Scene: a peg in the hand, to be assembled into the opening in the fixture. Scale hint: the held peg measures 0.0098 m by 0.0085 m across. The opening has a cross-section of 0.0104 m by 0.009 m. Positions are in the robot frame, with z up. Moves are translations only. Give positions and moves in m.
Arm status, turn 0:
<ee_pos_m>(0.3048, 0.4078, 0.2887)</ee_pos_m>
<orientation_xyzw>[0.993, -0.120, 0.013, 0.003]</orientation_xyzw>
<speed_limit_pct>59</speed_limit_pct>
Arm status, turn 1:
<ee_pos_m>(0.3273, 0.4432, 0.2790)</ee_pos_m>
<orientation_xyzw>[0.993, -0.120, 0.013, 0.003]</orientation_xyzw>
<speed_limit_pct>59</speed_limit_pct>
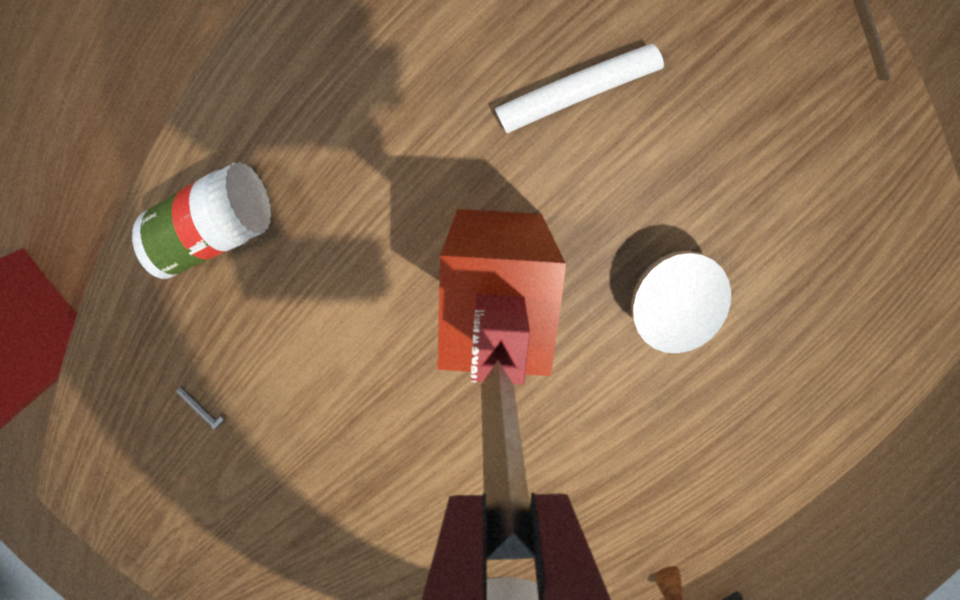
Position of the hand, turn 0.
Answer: (0.3048, 0.4078, 0.2887)
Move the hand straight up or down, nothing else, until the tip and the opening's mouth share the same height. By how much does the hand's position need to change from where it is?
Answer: (0.0000, 0.0000, -0.0135)
